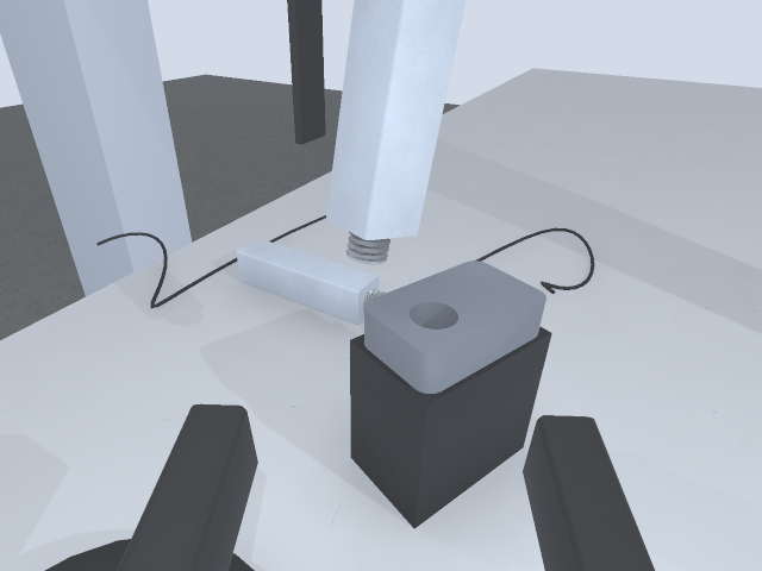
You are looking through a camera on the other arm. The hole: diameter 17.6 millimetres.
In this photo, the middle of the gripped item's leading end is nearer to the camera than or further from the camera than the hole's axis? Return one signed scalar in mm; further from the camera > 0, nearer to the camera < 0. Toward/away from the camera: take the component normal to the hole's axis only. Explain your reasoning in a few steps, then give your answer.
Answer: Lower end at (366, 256), hole at (433, 315)
Gap along the axis ≈ 13.3 mm
Pushed straight in, it lands at (366, 287)
Its miss has a component of 23.8 px further from the camera
Scale that way ≈ 1.44 px/mm
Offset = 23.8 / 1.44 = 16.5 mm
Answer: 16.5
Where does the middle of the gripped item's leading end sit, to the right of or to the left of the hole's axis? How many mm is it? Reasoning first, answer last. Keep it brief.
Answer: Lower end at (366, 256), hole at (433, 315)
Gap along the axis ≈ 13.3 mm
Pushed straight in, it lands at (366, 287)
Its miss has a component of 68.9 px to the left
Scale that way ≈ 2.69 px/mm
Offset = 68.9 / 2.69 = 25.6 mm
Answer: left, 25.6 mm
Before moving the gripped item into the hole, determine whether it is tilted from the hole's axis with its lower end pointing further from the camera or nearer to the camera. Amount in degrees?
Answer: nearer, 8°
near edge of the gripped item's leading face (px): (365, 263)
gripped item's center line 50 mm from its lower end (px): (389, 118)
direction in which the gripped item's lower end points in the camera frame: [-0.17, 0.90, 0.39]
